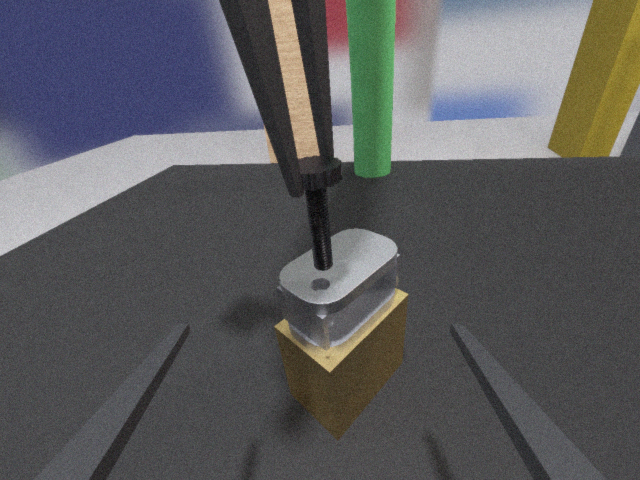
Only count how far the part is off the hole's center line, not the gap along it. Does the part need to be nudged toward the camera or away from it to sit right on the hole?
Toward it
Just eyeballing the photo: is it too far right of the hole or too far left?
It's too far right.
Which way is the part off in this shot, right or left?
It's off to the right.
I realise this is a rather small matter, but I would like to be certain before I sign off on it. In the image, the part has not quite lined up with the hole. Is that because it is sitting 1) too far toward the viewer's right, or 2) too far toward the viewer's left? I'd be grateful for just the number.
1
